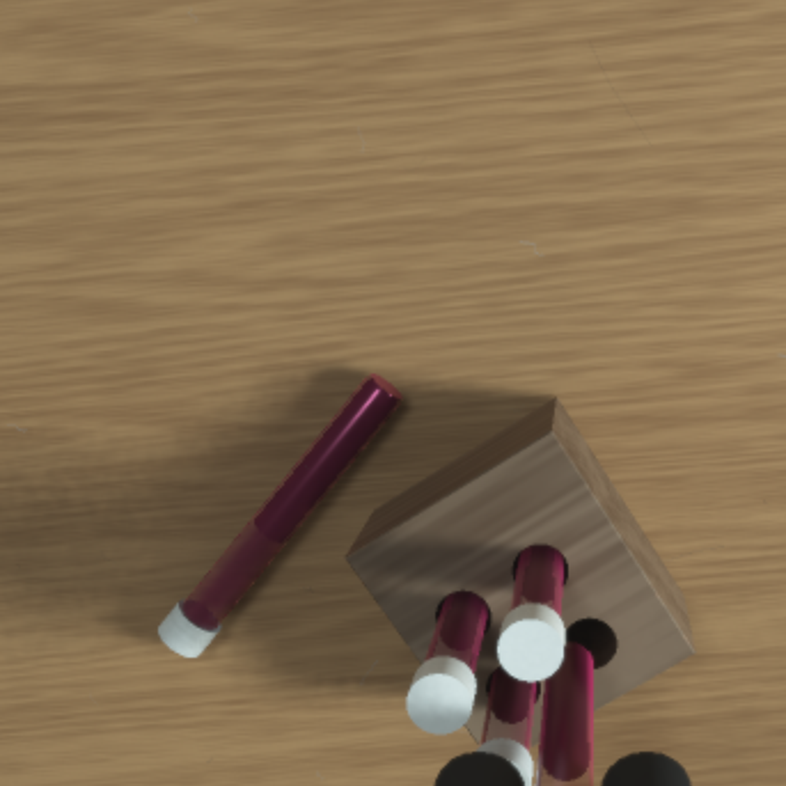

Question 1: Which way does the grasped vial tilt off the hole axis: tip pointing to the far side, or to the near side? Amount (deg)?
0°

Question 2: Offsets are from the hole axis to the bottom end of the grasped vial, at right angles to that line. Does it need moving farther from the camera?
No.

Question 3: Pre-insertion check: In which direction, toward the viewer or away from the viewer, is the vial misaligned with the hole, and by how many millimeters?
Away from the viewer, 0.8 mm

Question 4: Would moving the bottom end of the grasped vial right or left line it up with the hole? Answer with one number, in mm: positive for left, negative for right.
-3.5

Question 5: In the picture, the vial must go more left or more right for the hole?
More right
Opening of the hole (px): (589, 644)
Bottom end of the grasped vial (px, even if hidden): (569, 662)
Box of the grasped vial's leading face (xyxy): [549, 642, 590, 681]
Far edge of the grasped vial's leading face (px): (569, 681)
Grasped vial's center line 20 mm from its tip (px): (567, 708)
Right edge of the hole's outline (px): (617, 644)
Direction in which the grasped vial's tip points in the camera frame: [0.00, -0.29, 0.96]
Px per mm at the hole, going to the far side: 5.1
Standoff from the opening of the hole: 7.0 mm
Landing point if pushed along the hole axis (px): (570, 647)
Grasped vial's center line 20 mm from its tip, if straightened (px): (567, 708)
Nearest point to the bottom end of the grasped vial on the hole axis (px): (589, 658)
